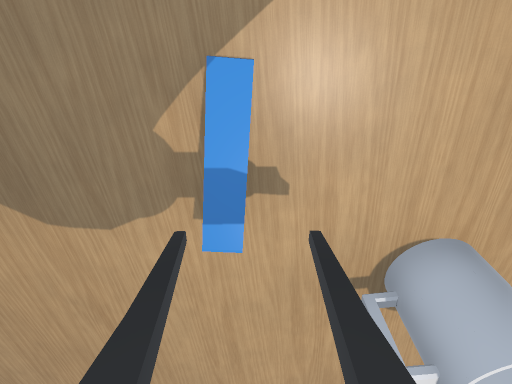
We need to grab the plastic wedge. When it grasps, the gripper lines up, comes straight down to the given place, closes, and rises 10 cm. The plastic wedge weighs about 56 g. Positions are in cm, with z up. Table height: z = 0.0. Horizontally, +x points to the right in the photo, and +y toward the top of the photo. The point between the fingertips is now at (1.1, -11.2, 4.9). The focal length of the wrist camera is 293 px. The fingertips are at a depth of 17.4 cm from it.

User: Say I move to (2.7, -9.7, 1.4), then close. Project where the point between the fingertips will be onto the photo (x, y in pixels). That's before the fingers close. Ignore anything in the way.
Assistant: (270, 183)

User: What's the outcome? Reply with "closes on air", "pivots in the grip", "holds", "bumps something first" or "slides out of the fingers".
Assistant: bumps something first
